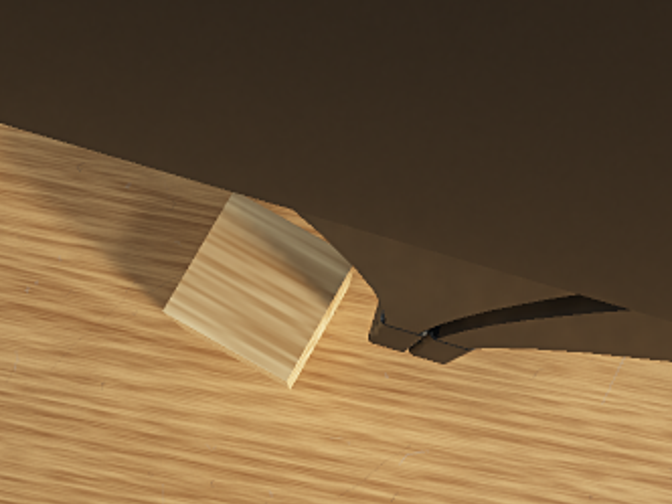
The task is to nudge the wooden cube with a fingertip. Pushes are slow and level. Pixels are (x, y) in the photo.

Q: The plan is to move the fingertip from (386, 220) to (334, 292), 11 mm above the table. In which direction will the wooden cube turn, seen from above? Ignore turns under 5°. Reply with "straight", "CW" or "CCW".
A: CW
